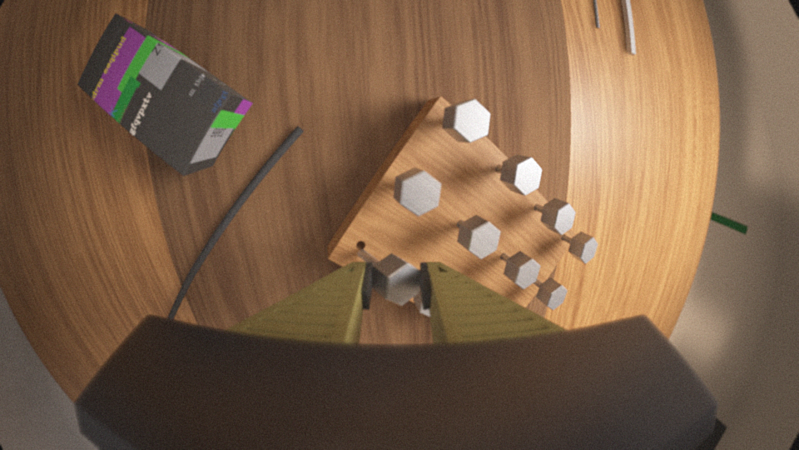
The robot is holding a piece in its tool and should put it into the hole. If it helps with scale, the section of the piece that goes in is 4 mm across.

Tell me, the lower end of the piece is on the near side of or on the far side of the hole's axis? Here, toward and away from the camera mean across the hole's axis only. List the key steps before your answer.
Tip at (361, 253), hole at (360, 245)
Gap along the axis ≈ 2.0 mm
Pushed straight in, it lands at (361, 251)
Its miss has a component of 5.9 px to the far side
Scale that way ≈ 2.03 px/mm
Offset = 5.9 / 2.03 = 2.9 mm
=> Far side
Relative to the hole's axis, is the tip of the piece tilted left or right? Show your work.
Tip at (361, 253)
30 mm back along its center line: (398, 280)
If it were straight, that would be at (373, 287)
The difference has a component of 26.0 px right
At about 2.8 px/mm, that's 26.0 / 2.8 = 9.3 mm
Its tail end leans asin(9.3 / 30) = 18° that way, so its tip points left
=> Left
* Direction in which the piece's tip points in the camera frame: [-0.54, -0.25, 0.80]
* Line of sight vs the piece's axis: 33°
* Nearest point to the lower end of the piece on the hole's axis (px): (361, 247)
